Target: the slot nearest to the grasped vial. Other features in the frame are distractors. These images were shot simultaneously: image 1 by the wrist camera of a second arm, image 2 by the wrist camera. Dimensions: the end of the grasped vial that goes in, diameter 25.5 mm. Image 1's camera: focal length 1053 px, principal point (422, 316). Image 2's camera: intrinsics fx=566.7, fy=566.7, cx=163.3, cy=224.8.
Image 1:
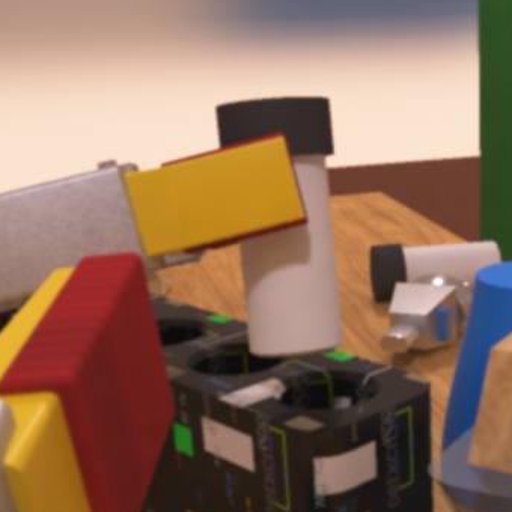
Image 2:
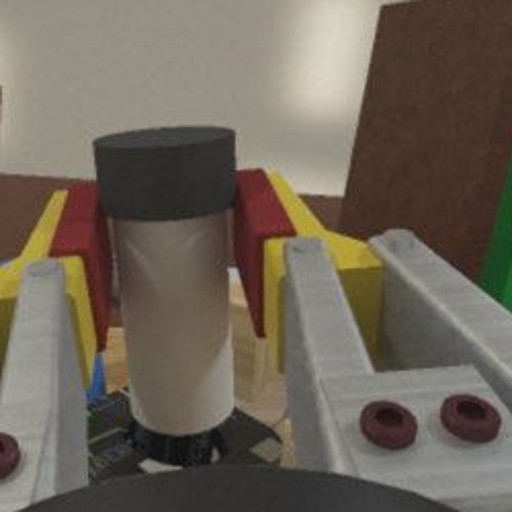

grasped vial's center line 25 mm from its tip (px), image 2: (176, 313)
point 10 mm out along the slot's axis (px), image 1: (324, 355)
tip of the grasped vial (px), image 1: (297, 349)
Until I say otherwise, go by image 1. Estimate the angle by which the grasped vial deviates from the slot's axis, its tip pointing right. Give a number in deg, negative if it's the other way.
2.2
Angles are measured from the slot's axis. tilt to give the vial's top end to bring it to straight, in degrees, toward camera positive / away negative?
+11.2°
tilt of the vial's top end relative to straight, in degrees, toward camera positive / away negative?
-11.2°
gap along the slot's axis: 11.9 mm
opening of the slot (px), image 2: (176, 430)
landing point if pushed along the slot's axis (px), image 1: (299, 389)
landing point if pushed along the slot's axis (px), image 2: (176, 447)
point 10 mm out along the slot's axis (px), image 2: (181, 396)
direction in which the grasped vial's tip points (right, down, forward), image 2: [0.07, 0.96, 0.28]
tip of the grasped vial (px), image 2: (182, 405)
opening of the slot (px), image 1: (326, 388)
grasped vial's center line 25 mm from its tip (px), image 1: (288, 258)
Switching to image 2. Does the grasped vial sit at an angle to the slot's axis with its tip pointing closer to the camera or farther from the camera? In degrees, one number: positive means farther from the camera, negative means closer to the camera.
4.5
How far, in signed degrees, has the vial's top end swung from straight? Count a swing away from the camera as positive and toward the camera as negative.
-4.5°
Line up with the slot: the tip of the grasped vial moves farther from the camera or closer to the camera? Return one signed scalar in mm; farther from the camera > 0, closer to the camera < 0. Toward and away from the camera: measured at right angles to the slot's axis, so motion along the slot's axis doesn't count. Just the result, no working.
7.4
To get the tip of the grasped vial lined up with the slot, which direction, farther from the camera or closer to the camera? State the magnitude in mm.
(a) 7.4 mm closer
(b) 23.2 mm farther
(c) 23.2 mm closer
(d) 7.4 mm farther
d
